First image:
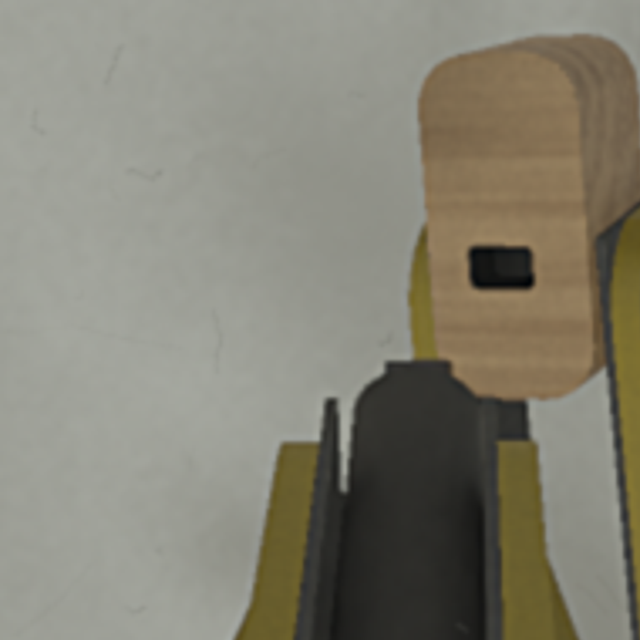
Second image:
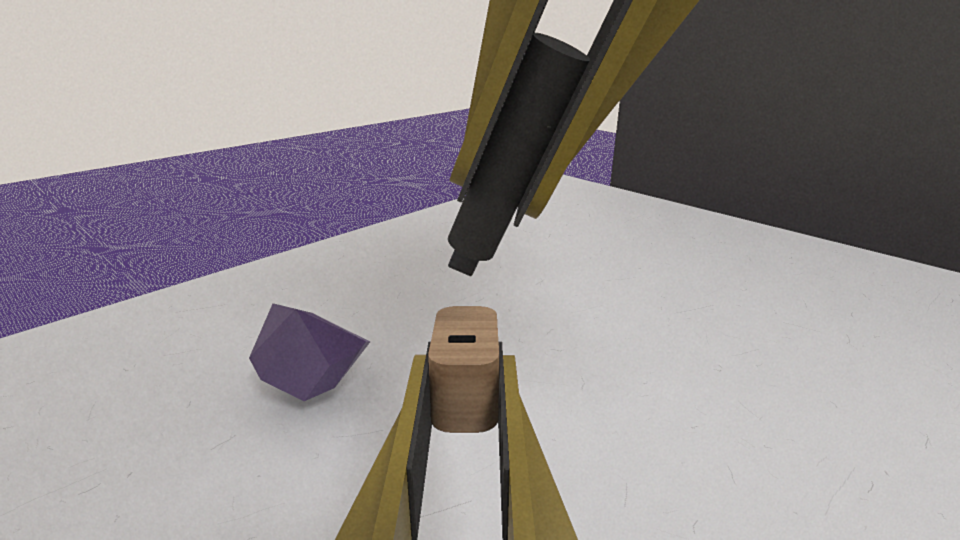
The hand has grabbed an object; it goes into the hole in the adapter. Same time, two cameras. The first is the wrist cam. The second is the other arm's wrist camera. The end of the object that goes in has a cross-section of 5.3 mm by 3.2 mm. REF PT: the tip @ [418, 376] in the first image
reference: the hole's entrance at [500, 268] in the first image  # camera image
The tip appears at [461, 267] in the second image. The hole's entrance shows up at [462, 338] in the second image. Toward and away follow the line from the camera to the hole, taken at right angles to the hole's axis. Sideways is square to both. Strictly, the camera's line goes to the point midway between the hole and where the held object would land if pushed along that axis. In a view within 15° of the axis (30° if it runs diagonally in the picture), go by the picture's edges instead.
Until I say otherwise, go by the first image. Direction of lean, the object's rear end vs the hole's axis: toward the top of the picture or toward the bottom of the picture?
down

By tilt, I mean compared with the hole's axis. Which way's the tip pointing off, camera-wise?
Away from the camera.

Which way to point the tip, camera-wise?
Toward the camera.

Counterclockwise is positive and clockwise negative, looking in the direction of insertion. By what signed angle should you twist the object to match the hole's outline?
+7°

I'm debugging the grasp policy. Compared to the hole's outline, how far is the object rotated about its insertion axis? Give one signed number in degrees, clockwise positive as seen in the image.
7°

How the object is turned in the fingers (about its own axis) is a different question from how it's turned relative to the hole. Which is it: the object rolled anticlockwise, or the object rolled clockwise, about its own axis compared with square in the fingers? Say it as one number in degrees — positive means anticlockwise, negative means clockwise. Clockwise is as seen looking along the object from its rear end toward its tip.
0
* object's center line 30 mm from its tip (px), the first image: [408, 622]
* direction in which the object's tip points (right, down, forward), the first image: [0.03, -0.41, 0.91]
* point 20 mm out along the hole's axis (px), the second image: [460, 251]
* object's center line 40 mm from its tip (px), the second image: [546, 79]
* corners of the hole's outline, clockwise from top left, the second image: [449, 335], [475, 335], [475, 342], [448, 342]
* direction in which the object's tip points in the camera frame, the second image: [-0.36, 0.75, 0.56]
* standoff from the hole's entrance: 18.1 mm
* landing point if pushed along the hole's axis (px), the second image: [462, 349]
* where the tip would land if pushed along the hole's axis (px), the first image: [506, 322]

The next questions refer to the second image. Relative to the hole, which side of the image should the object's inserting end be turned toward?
Right
